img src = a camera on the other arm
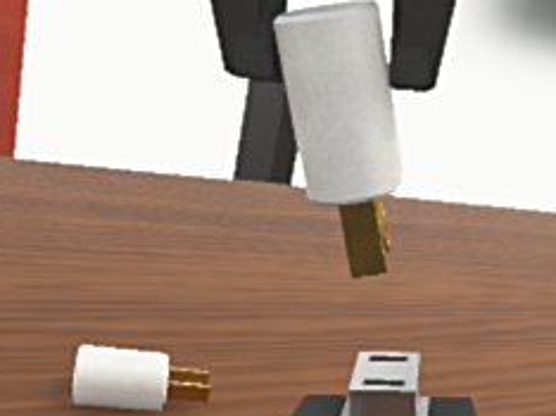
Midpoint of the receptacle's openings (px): (386, 370)
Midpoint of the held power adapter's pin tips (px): (371, 265)
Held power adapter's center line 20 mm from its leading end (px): (353, 159)
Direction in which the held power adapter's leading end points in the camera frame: [0.13, 0.91, 0.39]
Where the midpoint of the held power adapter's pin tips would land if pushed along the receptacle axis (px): (372, 363)
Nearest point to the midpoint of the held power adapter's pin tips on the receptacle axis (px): (385, 269)
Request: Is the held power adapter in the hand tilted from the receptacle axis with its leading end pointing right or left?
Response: Right
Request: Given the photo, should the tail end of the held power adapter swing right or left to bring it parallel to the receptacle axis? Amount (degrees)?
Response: 9° right
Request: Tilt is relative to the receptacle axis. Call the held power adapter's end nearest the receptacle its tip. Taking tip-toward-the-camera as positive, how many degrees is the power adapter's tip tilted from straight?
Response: -5 degrees
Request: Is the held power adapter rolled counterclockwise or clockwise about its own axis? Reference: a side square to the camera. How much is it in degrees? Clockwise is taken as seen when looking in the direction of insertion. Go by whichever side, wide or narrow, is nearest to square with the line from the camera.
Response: 6° clockwise
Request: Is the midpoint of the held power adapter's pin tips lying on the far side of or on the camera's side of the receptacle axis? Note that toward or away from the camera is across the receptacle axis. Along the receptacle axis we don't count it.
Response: Far side
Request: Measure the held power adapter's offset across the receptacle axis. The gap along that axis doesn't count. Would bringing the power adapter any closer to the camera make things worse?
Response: No
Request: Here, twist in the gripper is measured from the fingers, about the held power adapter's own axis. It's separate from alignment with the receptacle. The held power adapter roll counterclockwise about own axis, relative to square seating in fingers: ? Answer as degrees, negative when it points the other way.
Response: 1
